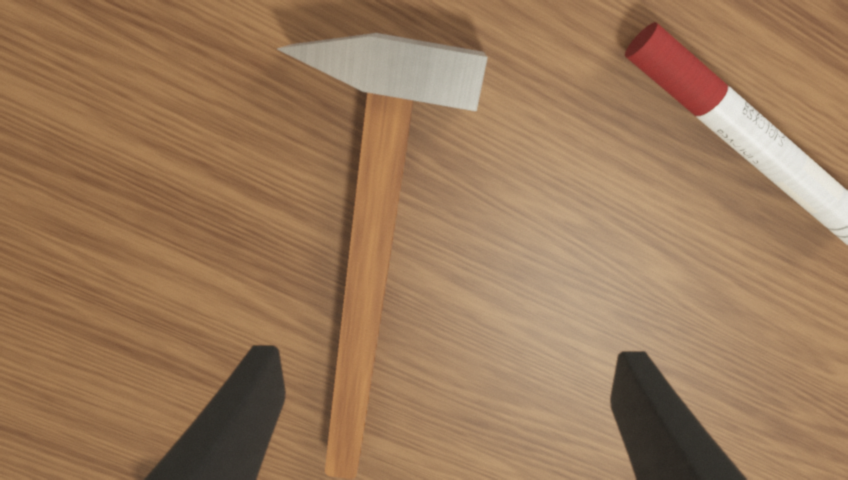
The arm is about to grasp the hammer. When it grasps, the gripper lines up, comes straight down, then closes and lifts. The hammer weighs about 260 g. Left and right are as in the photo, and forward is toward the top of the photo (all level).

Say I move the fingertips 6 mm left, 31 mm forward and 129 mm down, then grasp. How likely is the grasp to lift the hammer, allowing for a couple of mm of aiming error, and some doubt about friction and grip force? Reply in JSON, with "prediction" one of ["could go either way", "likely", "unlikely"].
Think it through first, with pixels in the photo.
Open fingertips: (347, 118) and (523, 118)
Their height above the table: 10 mm
Way in: clear.
The fingers overlap it by 11 mm from their tips.
Width at the pads: 47 mm
Once gripped, the pads press on it about 5° from head-on.
Weight: about 260 g
Center of mass: (394, 112), 7 mm horizontally from the middle of where it's gripped
The pads can hold that.
Answer: {"prediction": "likely"}

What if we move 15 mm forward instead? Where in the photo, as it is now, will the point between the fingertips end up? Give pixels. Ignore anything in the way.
(447, 319)
